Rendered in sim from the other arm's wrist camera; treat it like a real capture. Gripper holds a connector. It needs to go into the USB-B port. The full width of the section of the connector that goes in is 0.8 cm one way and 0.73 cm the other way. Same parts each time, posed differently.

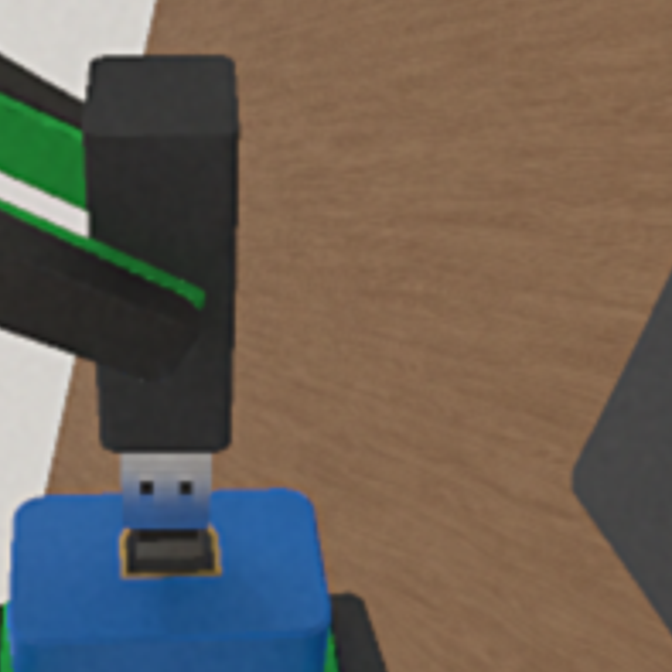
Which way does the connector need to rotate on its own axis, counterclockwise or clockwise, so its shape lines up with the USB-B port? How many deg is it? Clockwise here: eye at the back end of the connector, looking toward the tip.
Counterclockwise, 2.9 degrees
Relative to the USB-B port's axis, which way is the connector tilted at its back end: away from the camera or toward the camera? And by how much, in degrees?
Toward, 2.4 degrees
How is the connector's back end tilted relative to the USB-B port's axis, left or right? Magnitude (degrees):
Left, 0.4 degrees
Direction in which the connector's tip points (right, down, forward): [0.03, 0.73, 0.68]

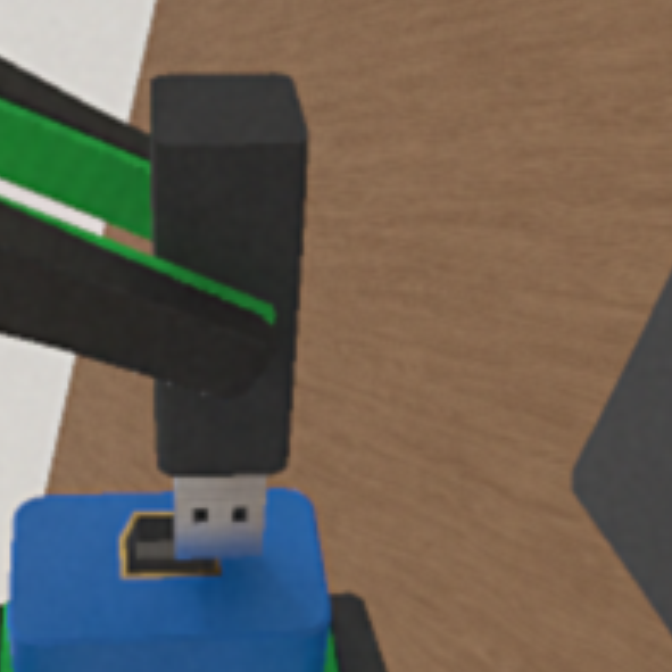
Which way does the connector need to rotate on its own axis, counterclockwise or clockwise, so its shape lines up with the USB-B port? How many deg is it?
0.0 degrees
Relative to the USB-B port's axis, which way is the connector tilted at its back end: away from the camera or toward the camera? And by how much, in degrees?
Away, 1.8 degrees
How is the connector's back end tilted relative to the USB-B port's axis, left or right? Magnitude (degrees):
0.0 degrees
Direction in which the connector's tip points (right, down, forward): [0.02, 0.78, 0.62]

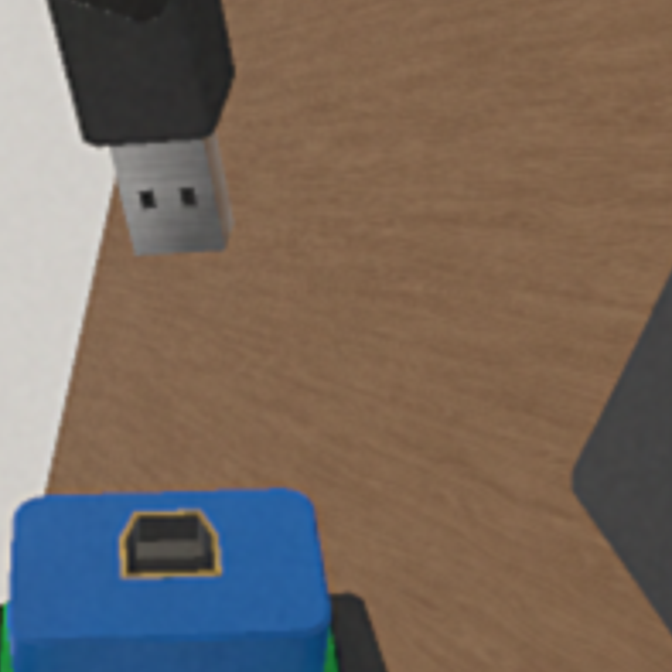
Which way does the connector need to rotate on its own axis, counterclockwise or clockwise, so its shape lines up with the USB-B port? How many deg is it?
Counterclockwise, 13.9 degrees
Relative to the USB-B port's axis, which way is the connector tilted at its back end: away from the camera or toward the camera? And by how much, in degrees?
Away, 2.4 degrees
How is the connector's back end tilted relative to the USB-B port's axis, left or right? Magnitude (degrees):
Left, 10.8 degrees
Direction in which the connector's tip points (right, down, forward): [0.21, 0.77, 0.60]

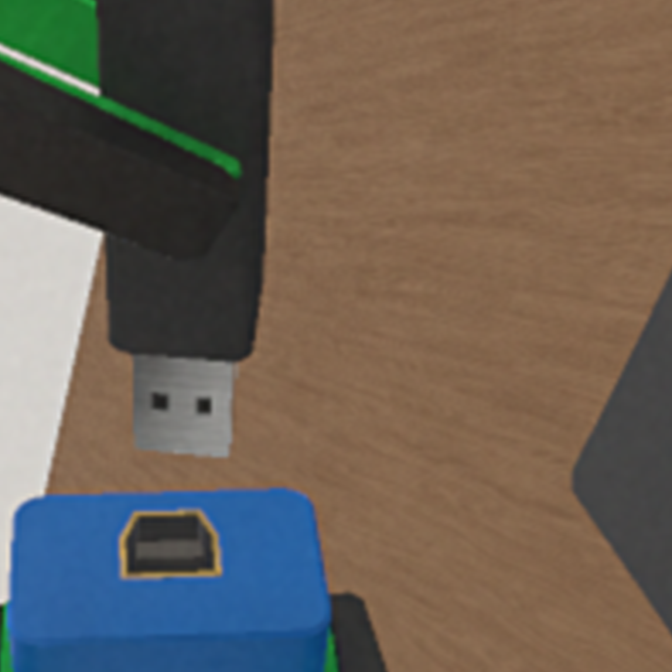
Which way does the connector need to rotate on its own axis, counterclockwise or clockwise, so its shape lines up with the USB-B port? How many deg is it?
Counterclockwise, 10.6 degrees
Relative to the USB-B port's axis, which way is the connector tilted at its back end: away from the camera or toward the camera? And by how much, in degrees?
0.0 degrees
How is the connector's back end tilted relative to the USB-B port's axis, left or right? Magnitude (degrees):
0.0 degrees
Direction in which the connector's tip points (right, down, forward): [0.03, 0.76, 0.65]

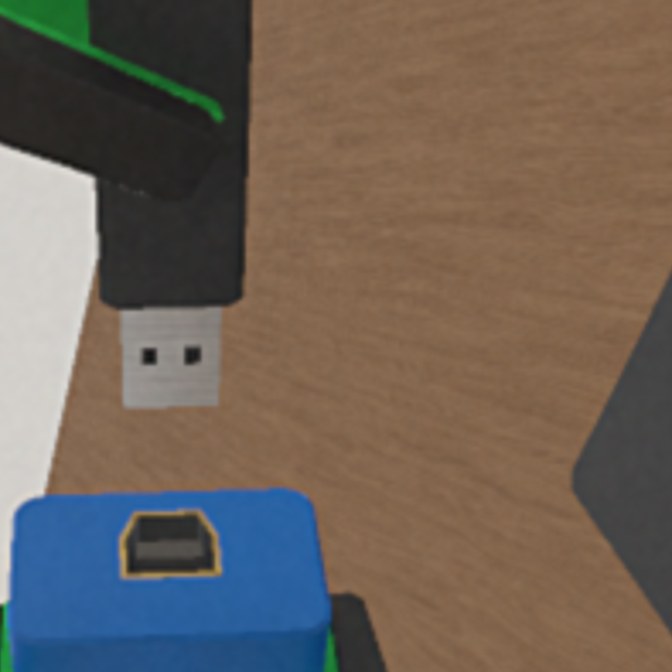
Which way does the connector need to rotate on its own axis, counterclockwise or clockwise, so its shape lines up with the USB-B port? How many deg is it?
0.0 degrees
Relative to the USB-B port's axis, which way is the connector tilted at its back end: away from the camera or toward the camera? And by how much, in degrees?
0.0 degrees
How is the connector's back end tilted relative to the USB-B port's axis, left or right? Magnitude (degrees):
0.0 degrees
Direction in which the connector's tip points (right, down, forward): [0.03, 0.76, 0.65]

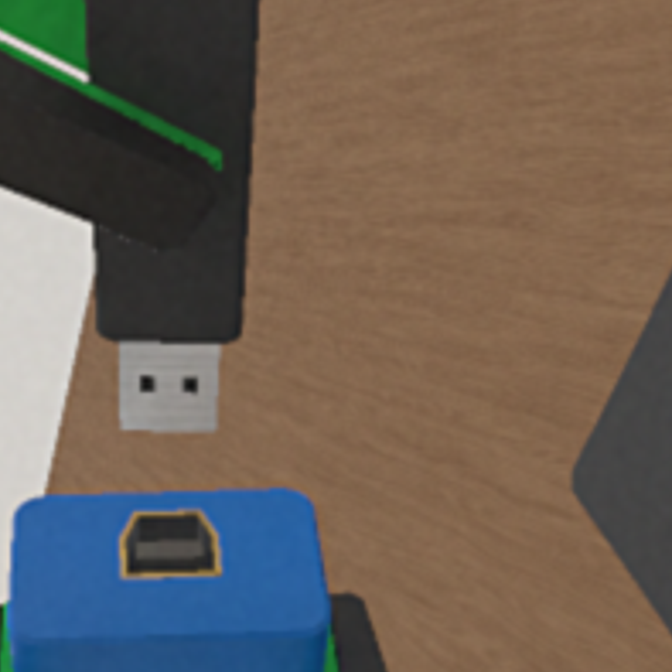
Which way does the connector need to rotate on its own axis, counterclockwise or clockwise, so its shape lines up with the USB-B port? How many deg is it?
Counterclockwise, 4.0 degrees
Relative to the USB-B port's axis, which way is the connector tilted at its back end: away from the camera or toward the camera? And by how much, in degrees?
Toward, 4.5 degrees
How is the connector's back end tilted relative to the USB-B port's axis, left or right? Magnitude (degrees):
Right, 0.6 degrees
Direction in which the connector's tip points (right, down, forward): [0.02, 0.71, 0.71]

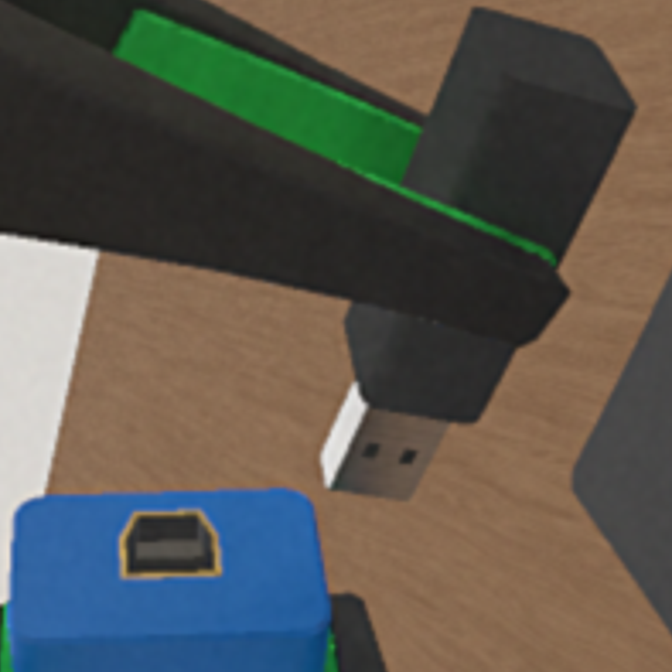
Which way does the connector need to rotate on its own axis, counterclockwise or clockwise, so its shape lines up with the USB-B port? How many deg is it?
Counterclockwise, 0.1 degrees
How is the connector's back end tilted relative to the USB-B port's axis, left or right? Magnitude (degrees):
Right, 14.6 degrees
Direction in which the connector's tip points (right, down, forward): [-0.23, 0.73, 0.65]

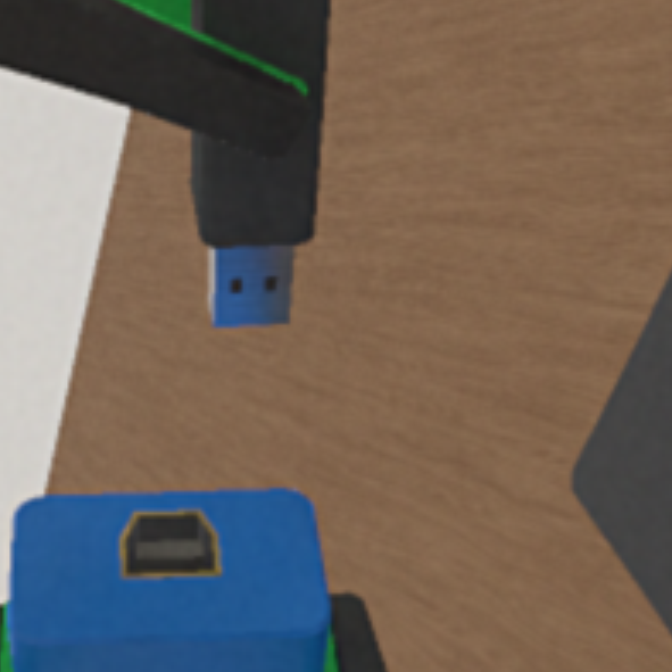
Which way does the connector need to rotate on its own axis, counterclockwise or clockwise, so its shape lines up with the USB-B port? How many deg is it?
Clockwise, 2.3 degrees
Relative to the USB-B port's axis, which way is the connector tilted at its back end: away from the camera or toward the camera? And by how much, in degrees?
Toward, 3.0 degrees
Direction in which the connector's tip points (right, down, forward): [0.03, 0.73, 0.69]
